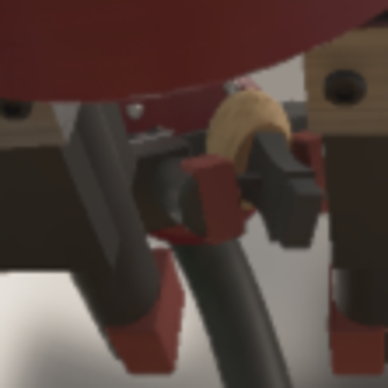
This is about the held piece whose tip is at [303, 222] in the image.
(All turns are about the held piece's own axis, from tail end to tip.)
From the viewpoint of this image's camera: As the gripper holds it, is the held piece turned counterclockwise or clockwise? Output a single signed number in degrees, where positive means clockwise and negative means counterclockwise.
16
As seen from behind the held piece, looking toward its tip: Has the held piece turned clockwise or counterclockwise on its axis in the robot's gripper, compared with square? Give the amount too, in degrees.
16° counterclockwise
